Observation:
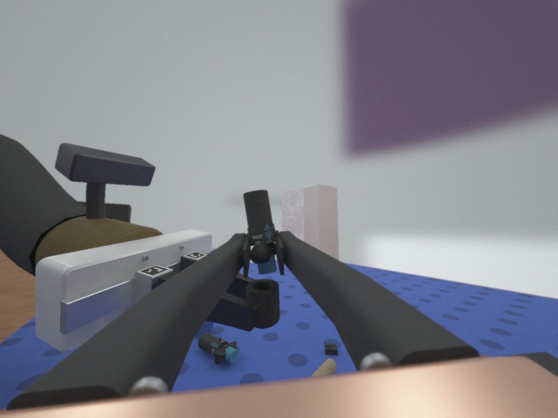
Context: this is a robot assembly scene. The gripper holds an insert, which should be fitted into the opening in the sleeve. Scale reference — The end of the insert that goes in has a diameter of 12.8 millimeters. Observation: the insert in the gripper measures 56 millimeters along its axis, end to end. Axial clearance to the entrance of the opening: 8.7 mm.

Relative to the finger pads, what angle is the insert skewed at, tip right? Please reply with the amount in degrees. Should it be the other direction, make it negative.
7
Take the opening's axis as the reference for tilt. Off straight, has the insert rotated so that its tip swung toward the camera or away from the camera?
Toward the camera
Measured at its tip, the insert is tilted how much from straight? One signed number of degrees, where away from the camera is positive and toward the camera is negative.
-8°
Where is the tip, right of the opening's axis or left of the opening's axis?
Right
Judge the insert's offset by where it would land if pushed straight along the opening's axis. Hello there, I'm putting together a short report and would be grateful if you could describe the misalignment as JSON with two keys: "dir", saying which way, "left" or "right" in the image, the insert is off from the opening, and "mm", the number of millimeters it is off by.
{"dir": "right", "mm": 4.0}
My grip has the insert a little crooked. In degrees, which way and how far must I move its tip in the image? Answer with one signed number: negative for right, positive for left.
7°
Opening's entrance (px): (262, 285)
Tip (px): (268, 271)
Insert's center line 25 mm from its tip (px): (262, 235)
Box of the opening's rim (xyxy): [253, 281, 272, 289]
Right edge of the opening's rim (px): (272, 284)
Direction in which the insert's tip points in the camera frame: [0.16, 0.98, -0.07]
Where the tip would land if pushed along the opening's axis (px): (268, 283)
